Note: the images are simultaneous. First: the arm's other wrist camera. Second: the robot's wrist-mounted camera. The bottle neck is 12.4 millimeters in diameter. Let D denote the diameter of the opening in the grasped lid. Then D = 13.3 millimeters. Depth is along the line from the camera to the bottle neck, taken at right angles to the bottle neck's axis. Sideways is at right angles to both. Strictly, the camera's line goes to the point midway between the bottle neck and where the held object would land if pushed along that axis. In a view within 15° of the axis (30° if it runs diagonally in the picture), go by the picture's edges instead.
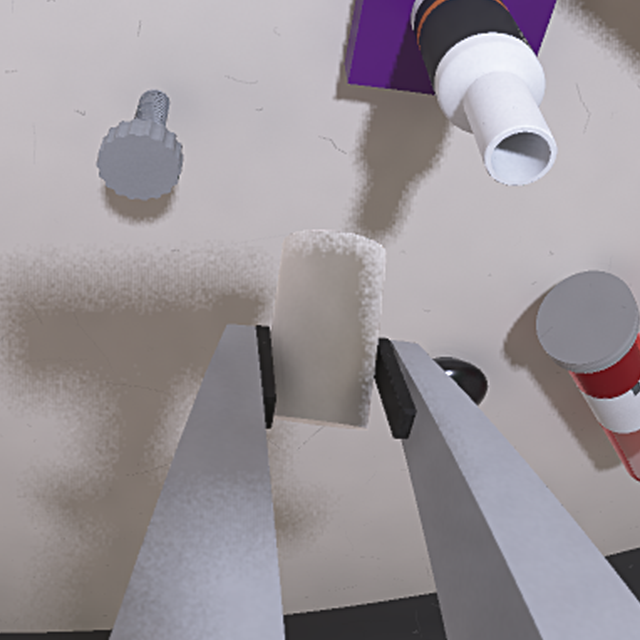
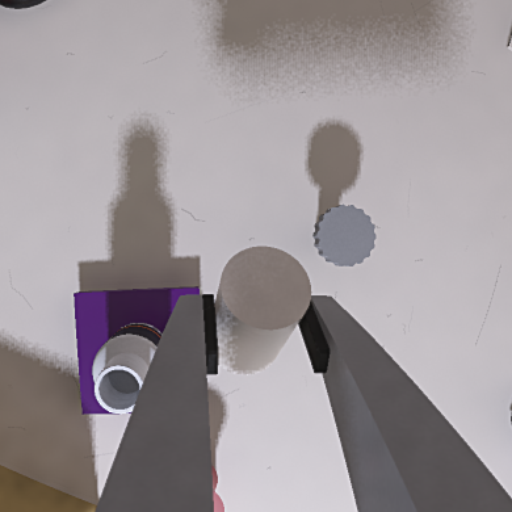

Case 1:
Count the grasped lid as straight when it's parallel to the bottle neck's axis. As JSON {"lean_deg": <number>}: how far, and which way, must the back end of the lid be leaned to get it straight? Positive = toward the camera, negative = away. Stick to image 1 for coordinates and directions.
{"lean_deg": 25}
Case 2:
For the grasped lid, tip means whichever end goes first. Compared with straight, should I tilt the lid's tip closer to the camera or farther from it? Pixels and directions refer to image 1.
Farther from the camera.
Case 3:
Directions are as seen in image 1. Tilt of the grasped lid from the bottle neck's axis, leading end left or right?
Right
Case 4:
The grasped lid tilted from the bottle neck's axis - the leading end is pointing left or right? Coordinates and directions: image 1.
Right
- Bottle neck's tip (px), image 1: [521, 157]
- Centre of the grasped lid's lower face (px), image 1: [334, 246]
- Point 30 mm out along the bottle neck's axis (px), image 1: [573, 299]
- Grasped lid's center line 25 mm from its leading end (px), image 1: [314, 410]
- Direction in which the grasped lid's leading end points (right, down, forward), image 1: [0.14, -0.98, 0.14]
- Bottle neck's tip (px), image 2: [119, 389]
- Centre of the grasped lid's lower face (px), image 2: [243, 340]
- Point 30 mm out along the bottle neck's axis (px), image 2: [99, 427]
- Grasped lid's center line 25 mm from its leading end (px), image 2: [264, 290]
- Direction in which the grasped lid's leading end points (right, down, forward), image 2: [-0.05, 0.40, 0.92]
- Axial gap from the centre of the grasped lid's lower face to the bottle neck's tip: 11.9 mm
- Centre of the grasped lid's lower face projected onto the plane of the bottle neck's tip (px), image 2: [238, 332]
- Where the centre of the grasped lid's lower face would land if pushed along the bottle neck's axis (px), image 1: [330, 196]
